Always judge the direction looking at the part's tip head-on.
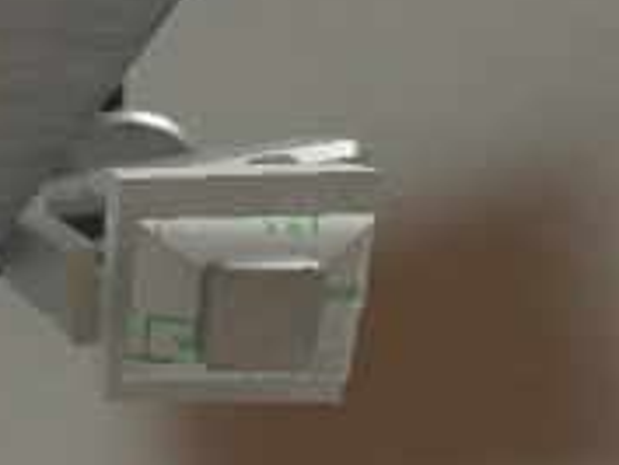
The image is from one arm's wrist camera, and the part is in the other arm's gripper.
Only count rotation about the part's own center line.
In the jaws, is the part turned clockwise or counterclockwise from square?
clockwise
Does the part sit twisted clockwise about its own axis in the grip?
yes
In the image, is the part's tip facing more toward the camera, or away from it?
toward
